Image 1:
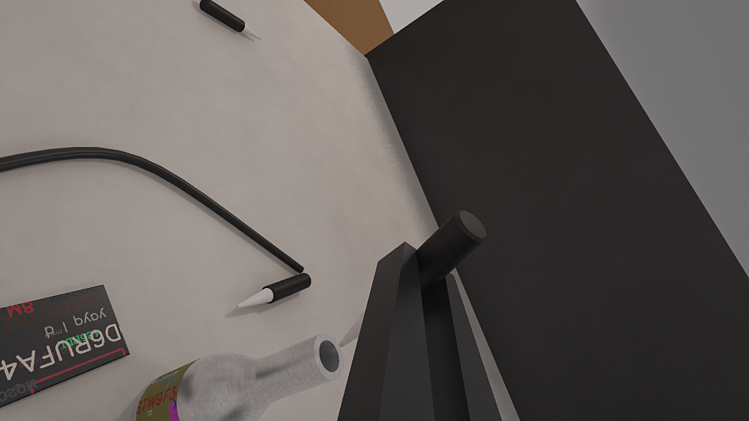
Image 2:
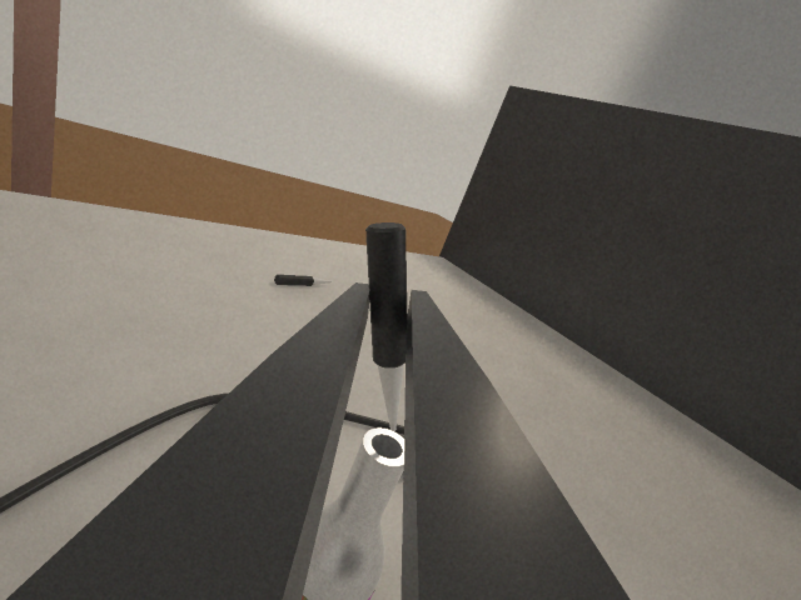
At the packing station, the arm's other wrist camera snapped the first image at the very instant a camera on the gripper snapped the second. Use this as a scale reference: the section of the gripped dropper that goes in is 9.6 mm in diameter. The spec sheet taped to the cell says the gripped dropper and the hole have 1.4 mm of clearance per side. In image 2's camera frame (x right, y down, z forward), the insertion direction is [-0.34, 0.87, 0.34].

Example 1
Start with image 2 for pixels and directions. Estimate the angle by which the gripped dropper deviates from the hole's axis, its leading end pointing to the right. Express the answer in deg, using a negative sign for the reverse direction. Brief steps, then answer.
Leading end at [393, 430]
50 mm back along its center line: [388, 303]
If it were straight, that would be at [445, 313]
The difference has a component of 55.1 px to the left
At about 3.06 px/mm, that's 55.1 / 3.06 = 18.0 mm
Its rear end leans asin(18.0 / 50) = 21° that way, so its leading end points to the right
Final answer: 21
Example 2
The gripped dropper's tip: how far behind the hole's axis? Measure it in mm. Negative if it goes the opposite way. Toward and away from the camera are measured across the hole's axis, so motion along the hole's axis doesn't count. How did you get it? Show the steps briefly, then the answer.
Image 2: leading end at [393, 430], hole at [387, 446]
Image 1: leading end at [341, 344], hole at [329, 355]
Let g be the gap along the axis, d the offset away from image 2's camera, and s the offset to the right in image 2
s ≈ -0.3 mm
In image 2 it looks 6.0 mm out along the axis: 0.78 g + 0.63 d = 6.0
In image 1 it looks -2.3 mm across the axis (down is positive): -0.62 d + 0.79 s = -2.3
Solving: g = 5.0 mm, d = 3.3 mm
Final answer: 3.3
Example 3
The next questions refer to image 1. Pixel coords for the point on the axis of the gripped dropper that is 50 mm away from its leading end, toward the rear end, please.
[420, 272]
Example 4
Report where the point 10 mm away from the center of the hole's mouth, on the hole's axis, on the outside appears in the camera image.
[350, 347]
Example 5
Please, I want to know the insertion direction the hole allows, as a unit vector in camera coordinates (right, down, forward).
[-0.83, 0.43, 0.36]
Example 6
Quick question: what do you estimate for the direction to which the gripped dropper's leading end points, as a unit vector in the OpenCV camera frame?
[-0.57, 0.64, 0.52]
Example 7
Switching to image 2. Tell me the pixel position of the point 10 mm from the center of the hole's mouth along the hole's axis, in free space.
[396, 425]
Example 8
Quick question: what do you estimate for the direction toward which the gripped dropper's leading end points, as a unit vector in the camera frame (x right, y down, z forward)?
[0.02, 0.94, 0.35]
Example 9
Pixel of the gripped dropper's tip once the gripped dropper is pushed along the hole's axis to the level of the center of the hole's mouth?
[388, 440]
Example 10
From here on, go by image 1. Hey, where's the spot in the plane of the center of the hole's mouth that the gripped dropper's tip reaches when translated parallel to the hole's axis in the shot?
[330, 348]
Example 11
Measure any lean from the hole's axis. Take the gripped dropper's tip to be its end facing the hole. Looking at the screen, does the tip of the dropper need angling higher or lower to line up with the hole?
Higher
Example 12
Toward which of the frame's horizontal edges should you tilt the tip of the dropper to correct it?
Toward the top edge
